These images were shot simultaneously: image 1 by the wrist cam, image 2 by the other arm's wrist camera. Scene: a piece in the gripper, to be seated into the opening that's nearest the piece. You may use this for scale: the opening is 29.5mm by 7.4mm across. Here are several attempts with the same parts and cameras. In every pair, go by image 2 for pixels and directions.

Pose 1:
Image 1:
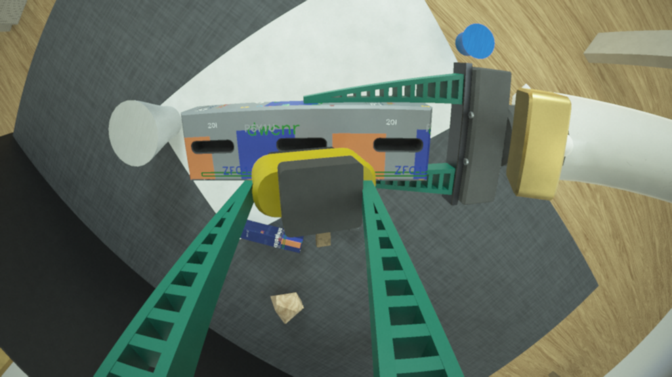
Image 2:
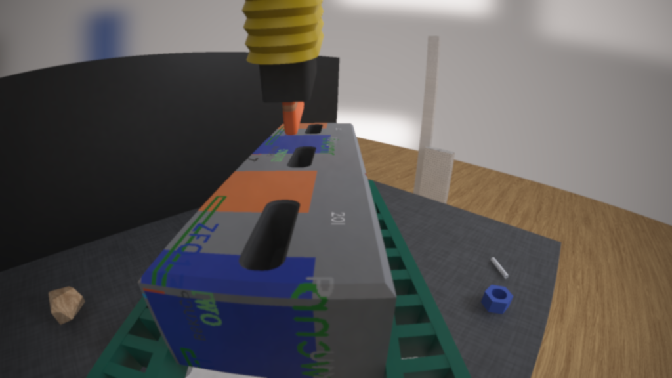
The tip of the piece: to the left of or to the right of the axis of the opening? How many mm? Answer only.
2 mm left
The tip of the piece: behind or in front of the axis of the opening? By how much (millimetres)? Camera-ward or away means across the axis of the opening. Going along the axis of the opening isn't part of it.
1 mm behind
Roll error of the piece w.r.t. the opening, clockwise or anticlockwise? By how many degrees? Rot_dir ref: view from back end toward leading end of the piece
0 deg
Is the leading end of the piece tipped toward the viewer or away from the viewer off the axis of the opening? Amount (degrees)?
17 deg away
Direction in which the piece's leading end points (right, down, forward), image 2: [0.00, 0.80, 0.61]

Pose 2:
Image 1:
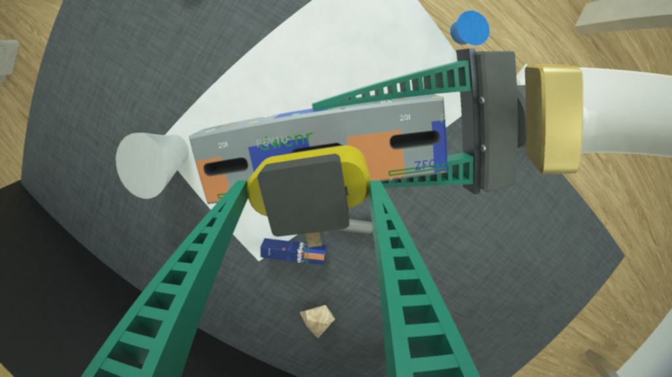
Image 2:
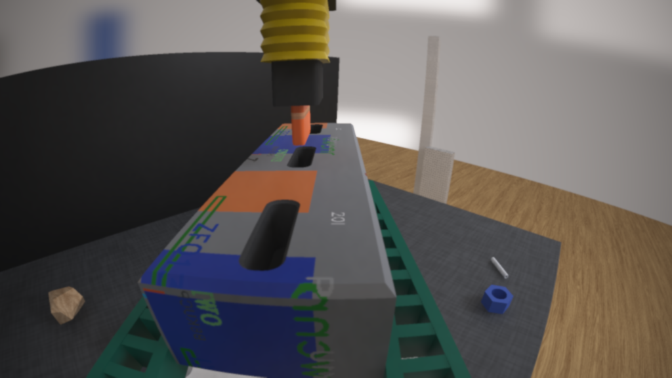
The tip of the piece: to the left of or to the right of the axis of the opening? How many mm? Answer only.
0 mm
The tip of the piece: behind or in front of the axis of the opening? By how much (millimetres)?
0 mm
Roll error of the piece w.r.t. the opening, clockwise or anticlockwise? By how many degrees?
0 deg
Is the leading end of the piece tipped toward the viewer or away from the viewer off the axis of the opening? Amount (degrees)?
0 deg
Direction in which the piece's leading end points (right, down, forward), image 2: [0.01, 0.94, 0.35]

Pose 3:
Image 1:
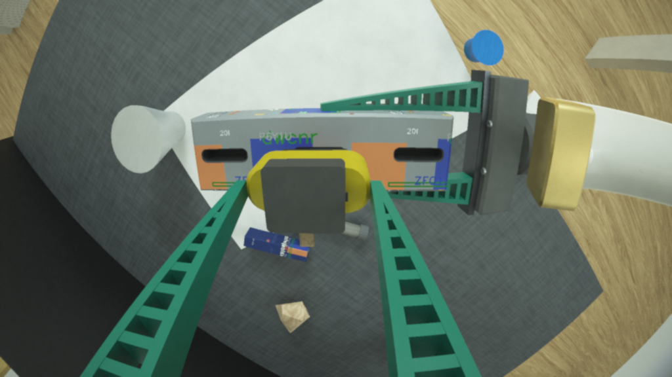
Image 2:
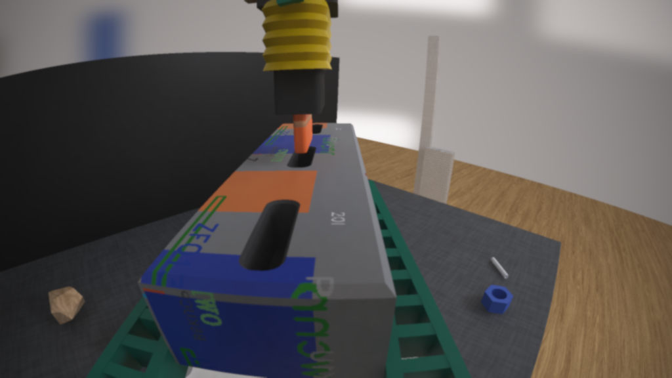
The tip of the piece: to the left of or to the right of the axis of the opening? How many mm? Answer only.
1 mm right
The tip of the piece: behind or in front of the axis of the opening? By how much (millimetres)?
1 mm behind
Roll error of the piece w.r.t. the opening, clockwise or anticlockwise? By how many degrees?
0 deg
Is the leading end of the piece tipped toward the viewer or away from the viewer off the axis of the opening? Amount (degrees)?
0 deg
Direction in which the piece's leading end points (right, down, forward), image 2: [0.01, 0.94, 0.35]

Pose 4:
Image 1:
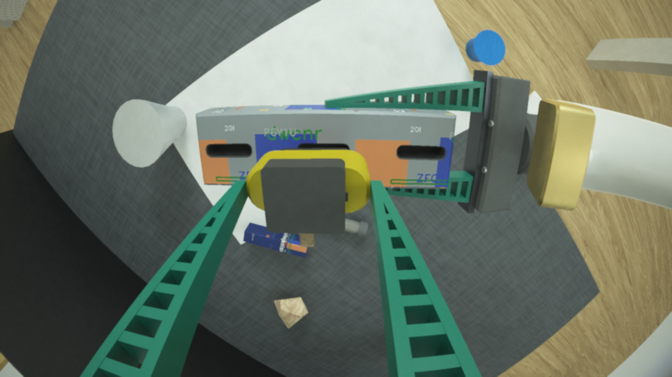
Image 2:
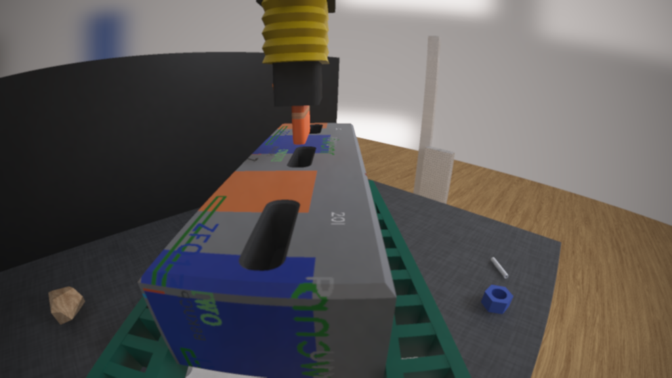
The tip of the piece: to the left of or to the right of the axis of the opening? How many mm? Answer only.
0 mm
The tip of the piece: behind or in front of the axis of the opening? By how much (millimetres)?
3 mm behind
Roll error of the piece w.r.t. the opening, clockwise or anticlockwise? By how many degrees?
1 deg anticlockwise
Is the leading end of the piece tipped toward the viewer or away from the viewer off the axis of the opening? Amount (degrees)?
0 deg
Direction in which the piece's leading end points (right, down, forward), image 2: [0.01, 0.94, 0.35]
